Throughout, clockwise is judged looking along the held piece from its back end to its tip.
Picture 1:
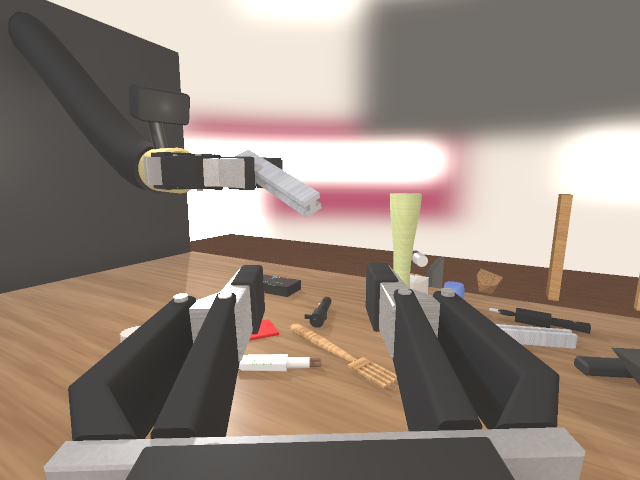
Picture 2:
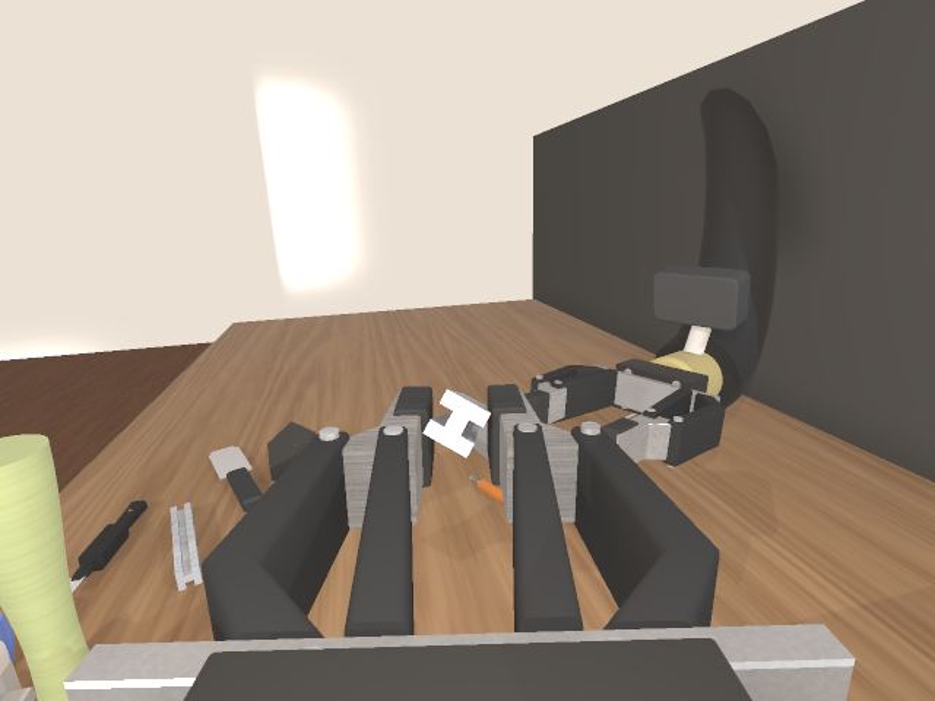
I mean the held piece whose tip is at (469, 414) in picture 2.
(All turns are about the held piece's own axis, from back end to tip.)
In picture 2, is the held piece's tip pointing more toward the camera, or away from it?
away
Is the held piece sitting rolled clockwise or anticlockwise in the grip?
clockwise
